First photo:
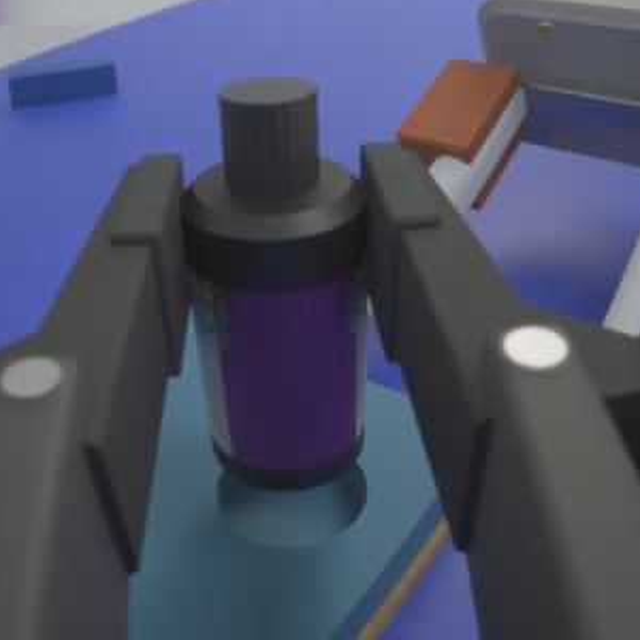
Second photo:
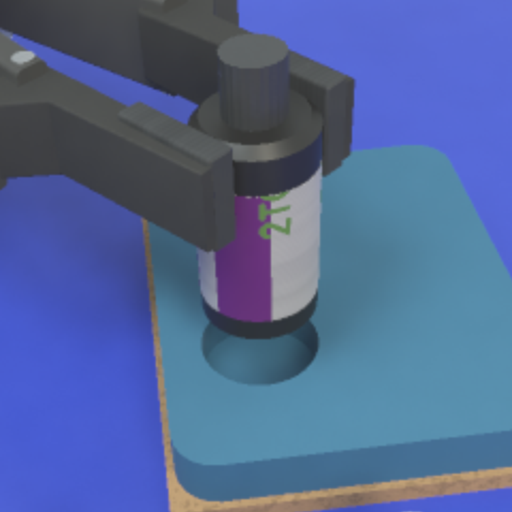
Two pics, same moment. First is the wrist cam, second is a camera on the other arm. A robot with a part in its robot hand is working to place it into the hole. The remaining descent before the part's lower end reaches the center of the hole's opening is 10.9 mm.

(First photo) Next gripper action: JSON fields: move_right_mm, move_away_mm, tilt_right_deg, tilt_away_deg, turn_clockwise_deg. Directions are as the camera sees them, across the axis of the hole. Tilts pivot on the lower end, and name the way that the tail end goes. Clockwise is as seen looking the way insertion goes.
{"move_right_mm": 0.0, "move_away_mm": -0.2, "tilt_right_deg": 0, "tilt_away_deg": 0, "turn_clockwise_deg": 0}
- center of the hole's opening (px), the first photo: [291, 488]
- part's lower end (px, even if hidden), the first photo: [288, 444]
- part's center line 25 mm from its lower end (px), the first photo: [280, 320]
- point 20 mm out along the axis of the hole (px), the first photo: [285, 404]
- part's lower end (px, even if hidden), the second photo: [259, 305]
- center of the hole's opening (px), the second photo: [259, 341]
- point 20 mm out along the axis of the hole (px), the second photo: [257, 272]
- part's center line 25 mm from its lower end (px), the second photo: [256, 210]
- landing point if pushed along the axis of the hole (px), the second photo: [260, 342]
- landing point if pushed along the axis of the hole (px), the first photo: [291, 487]
